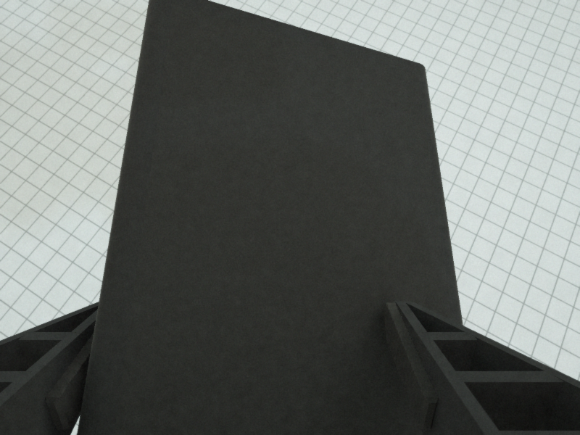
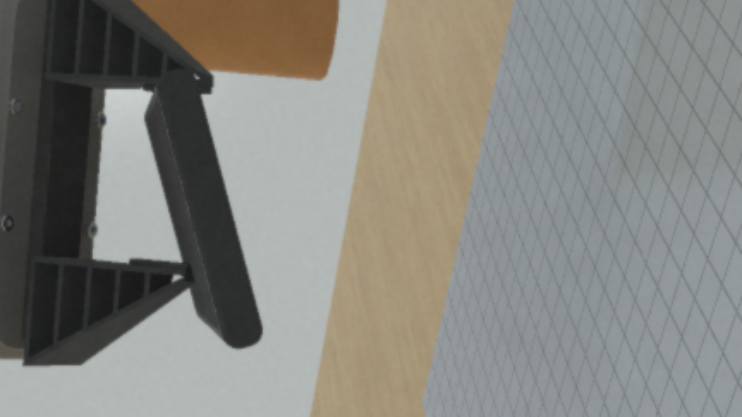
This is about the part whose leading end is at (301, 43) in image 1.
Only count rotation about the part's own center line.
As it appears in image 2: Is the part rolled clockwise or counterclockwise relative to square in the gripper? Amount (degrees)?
20° counterclockwise
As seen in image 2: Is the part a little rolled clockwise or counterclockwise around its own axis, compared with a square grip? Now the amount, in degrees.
20° counterclockwise
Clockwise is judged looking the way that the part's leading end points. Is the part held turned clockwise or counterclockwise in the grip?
Clockwise
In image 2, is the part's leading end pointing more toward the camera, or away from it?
Toward
